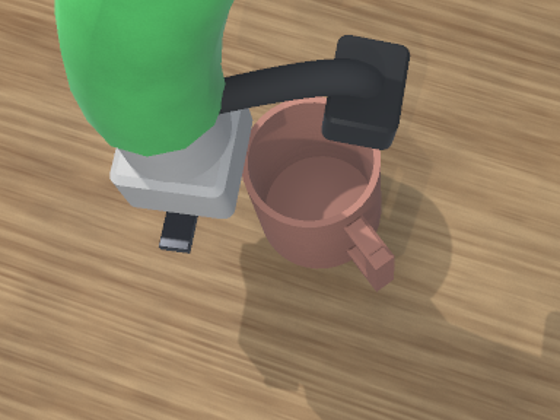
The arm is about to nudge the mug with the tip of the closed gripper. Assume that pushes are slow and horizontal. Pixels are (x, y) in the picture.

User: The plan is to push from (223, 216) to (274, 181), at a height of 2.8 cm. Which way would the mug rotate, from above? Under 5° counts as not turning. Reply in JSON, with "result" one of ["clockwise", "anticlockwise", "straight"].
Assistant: {"result": "clockwise"}
